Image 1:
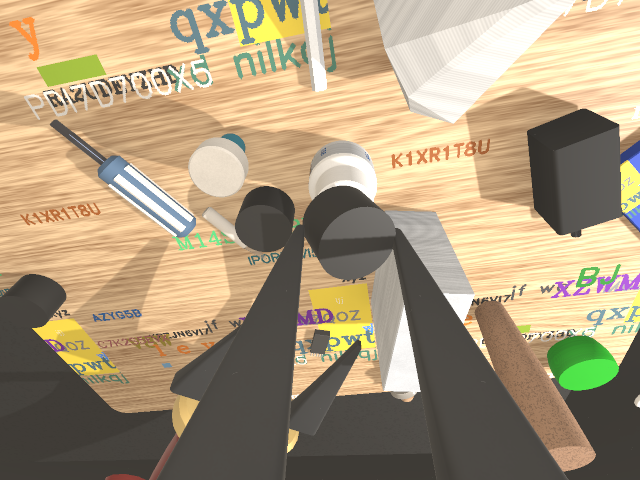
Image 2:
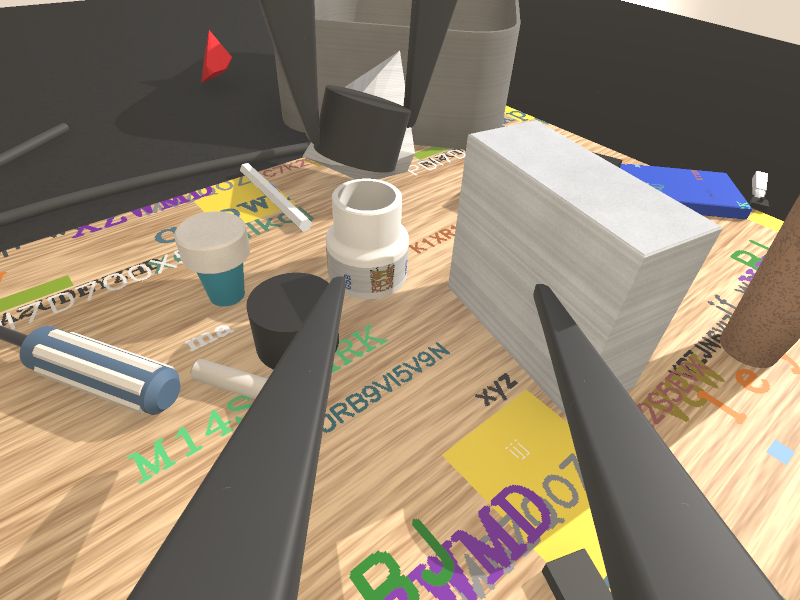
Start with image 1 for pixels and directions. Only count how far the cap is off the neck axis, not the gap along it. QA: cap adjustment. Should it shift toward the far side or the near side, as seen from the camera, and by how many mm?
Far side, 4 mm
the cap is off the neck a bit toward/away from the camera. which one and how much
toward, 4 mm
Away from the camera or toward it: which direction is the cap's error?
Toward the camera.
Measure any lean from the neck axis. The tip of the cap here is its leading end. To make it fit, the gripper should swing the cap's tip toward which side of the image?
Right
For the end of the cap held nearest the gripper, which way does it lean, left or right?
right
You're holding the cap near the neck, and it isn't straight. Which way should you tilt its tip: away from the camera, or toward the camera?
toward
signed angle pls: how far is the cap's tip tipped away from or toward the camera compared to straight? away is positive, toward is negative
+4.0°
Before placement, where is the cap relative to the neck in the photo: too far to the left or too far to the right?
It's too far to the left.
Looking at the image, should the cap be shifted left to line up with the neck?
No
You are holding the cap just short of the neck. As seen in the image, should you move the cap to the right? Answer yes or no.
Yes
